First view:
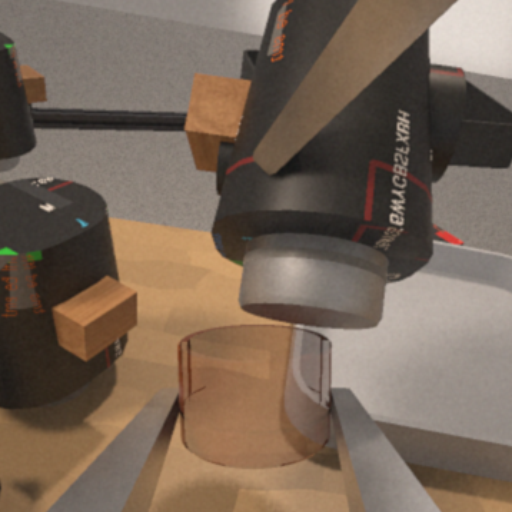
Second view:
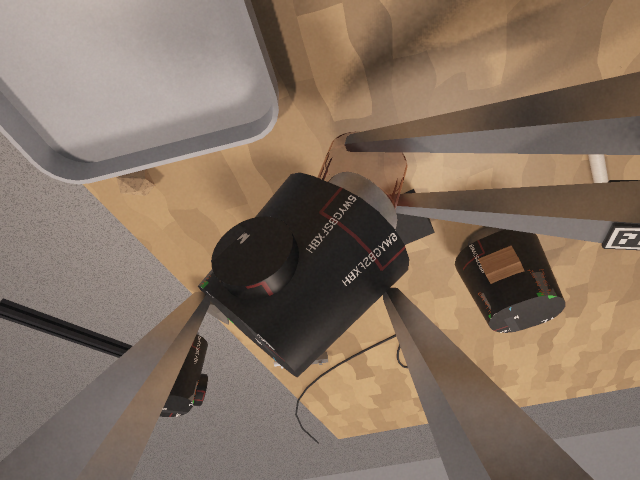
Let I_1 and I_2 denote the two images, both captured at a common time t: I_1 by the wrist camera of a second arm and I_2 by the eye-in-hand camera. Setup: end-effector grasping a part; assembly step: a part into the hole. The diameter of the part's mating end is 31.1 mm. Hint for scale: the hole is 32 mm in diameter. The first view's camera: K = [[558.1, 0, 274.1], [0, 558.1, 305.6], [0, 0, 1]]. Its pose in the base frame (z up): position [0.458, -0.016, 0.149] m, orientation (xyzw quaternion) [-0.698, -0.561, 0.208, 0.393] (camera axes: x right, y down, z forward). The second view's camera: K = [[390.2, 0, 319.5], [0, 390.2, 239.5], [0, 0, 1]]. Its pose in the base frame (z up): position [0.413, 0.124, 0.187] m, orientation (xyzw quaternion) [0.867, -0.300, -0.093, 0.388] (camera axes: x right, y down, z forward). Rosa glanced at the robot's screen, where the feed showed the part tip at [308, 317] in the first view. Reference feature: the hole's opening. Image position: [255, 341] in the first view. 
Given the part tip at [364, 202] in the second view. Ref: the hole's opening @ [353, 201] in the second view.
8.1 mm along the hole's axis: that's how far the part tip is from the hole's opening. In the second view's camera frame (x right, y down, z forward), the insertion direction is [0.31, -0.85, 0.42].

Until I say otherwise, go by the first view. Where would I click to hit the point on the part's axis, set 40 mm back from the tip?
[330, 144]
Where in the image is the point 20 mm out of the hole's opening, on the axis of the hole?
[254, 256]
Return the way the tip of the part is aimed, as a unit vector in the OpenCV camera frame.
[-0.14, 0.98, -0.16]
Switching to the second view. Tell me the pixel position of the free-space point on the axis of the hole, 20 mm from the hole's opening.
[339, 241]
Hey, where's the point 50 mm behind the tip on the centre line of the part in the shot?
[276, 298]
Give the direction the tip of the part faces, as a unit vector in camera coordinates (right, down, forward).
[0.64, -0.68, 0.35]
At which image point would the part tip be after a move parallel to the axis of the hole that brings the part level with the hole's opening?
[370, 185]
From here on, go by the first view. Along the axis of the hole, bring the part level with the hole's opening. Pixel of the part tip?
[308, 353]
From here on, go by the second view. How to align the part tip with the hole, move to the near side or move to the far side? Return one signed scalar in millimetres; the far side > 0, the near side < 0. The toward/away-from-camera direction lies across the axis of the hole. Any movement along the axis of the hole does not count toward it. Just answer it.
15.2
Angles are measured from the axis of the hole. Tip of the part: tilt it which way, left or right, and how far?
21° to the left
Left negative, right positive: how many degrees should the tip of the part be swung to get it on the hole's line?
-21°
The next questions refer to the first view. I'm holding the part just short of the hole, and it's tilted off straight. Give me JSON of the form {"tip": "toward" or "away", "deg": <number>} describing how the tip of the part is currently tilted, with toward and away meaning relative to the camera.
{"tip": "toward", "deg": 20}
